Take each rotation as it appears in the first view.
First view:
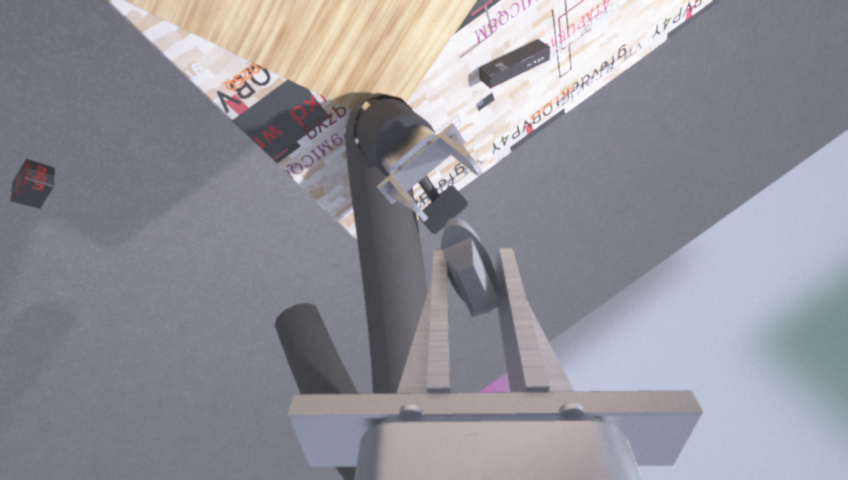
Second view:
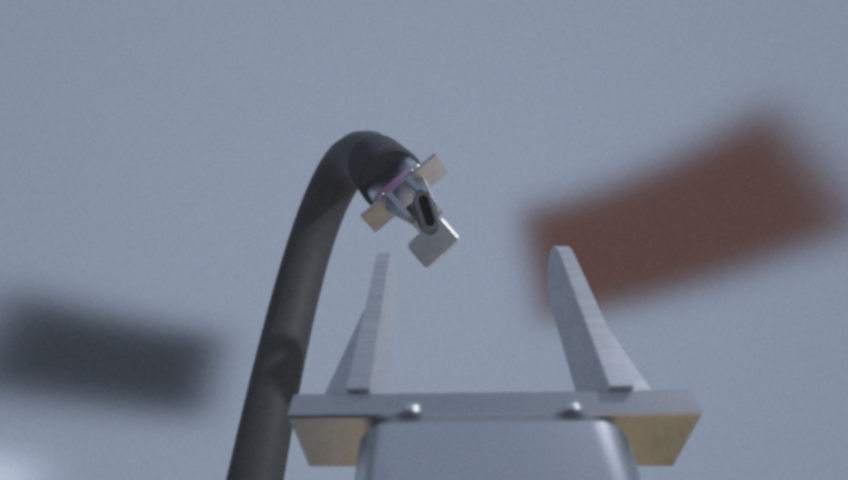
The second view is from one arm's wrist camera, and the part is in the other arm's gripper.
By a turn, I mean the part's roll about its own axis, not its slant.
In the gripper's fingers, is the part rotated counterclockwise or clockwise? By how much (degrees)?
counterclockwise, 22°

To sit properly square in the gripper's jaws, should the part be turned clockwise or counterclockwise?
clockwise
